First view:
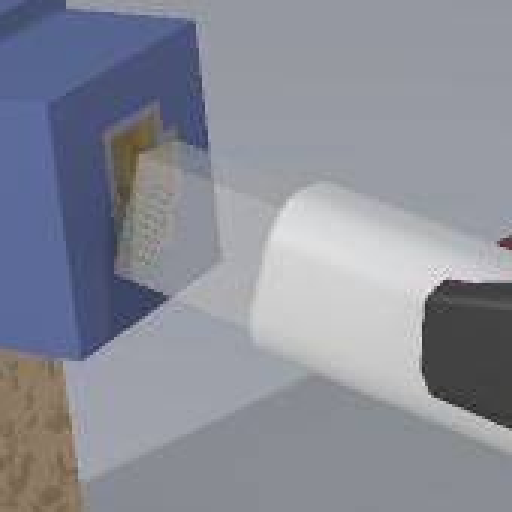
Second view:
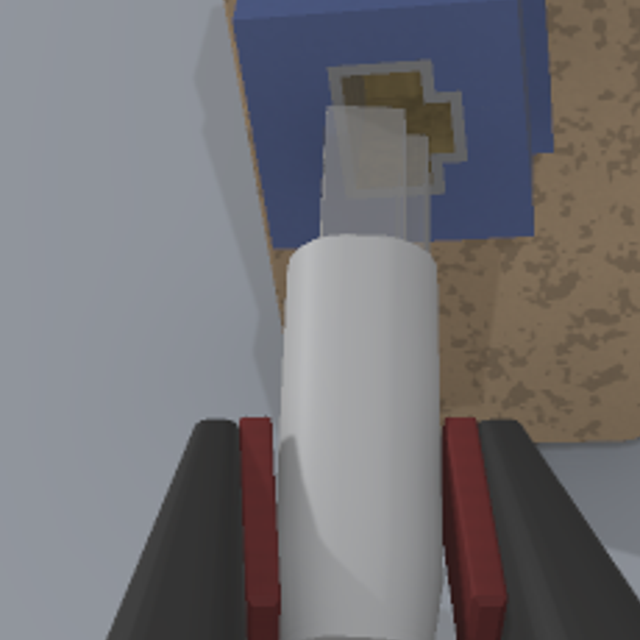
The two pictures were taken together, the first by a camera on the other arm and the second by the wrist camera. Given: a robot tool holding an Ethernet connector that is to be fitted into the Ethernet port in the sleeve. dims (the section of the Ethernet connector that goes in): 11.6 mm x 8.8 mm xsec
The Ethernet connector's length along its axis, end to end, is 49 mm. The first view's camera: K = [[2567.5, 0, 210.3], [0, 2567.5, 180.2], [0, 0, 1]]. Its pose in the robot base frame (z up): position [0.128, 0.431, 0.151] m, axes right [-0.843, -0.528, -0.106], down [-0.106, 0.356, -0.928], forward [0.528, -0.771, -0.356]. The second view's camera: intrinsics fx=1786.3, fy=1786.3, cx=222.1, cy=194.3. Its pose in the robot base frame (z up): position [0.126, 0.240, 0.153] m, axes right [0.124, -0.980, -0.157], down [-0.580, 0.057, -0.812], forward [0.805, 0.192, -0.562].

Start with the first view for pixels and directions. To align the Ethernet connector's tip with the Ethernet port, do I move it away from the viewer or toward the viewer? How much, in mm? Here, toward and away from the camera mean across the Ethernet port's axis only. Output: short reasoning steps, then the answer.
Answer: The first view: tip at (142,205), Ethernet port at (139,187)
The second view: tip at (362,150), Ethernet port at (387,131)
Let g be the gap along the axis, d the offset away from the first view's camera, and s the offset downward in the first view
s ≈ 1.5 mm
In the first view it looks 0.5 mm out along the axis: 0.83 g + 0.55 d = 0.5
In the second view it looks -2.0 mm across the axis (right is positive): 0.97 d - 0.26 s = -2.0
Solving: g = 1.7 mm, d = -1.7 mm
Answer: 1.7 mm away

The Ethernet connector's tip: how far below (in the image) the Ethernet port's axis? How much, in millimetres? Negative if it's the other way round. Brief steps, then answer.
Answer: Tip at (142,205), Ethernet port at (139,187)
Gap along the axis ≈ 1.7 mm
Pushed straight in, it lands at (127,203)
Its miss has a component of 17.1 px toward the bottom of the picture
Scale that way ≈ 11.09 px/mm
Offset = 17.1 / 11.09 = 1.5 mm
Answer: +1.5

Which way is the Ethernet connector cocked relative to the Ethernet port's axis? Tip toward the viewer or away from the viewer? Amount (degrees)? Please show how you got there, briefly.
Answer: If it were straight, the Ethernet connector would be seen about 57° from end-on
It's seen about 65° from end-on
Its rear end leans 65 - 57 = 8° away from the viewer, so its tip points toward the viewer
Answer: 8° toward

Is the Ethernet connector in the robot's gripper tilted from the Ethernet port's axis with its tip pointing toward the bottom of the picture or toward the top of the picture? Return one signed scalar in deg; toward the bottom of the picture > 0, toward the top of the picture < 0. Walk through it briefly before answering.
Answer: Tip at (142,205)
20 mm back along its center line: (337,282)
If it were straight, that would be at (336,231)
The difference has a component of 51.4 px toward the bottom of the picture
At about 11.64 px/mm, that's 51.4 / 11.64 = 4.4 mm
Its rear end leans asin(4.4 / 20) = 13° that way, so its tip points toward the top of the picture
Answer: -13

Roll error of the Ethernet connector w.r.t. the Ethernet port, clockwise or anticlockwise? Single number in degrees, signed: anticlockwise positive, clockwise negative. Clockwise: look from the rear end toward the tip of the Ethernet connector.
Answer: -10
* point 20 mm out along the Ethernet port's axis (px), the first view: (331,212)
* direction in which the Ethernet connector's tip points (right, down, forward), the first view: [-0.85, -0.33, 0.41]
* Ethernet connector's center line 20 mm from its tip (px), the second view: (359,339)
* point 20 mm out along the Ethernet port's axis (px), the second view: (374,273)
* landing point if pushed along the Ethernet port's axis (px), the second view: (363,139)
